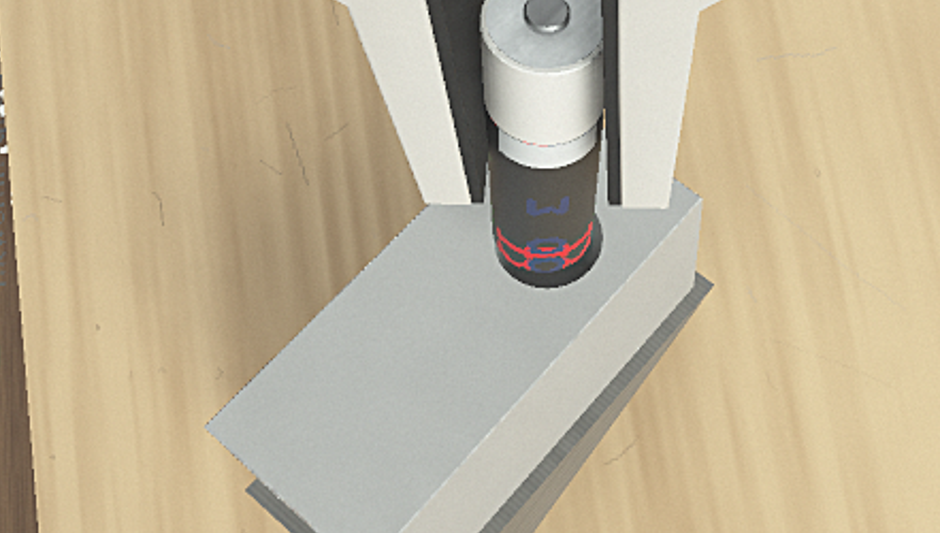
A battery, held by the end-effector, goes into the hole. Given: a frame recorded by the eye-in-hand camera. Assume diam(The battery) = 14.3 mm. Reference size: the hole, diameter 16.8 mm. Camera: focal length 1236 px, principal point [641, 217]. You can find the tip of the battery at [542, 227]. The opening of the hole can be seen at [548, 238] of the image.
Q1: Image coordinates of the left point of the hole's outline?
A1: [494, 246]
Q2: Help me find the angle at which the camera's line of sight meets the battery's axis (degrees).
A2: 27°
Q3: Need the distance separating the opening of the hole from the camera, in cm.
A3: 19.0 cm
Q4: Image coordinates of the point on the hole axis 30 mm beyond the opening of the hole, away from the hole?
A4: [534, 139]
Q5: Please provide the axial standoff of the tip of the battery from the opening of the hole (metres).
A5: 0.013 m
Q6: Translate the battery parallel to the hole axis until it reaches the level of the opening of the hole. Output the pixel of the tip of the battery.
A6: [548, 265]
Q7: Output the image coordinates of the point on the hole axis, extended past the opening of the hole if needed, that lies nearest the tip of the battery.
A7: [542, 199]
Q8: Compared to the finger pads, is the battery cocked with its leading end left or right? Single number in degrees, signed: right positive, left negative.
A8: -4
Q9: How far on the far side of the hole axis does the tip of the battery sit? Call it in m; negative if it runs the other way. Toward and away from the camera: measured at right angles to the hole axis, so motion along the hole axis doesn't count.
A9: -0.005
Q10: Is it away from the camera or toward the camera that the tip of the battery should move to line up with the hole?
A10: away
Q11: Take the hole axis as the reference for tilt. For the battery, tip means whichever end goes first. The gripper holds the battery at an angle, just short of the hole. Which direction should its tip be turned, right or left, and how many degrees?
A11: Right, 4 degrees
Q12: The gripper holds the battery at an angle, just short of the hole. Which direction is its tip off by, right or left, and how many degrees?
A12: Left, 4 degrees
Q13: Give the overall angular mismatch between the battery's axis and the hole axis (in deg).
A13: 4°
